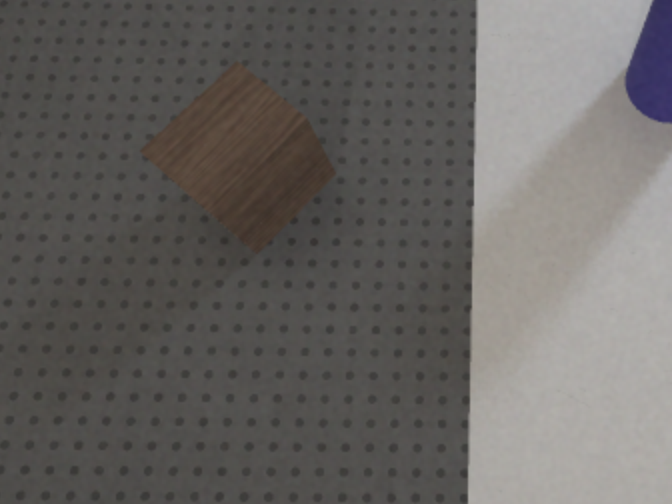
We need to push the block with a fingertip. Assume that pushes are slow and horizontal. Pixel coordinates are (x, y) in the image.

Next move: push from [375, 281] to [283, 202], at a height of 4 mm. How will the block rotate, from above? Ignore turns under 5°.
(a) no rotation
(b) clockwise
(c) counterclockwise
a
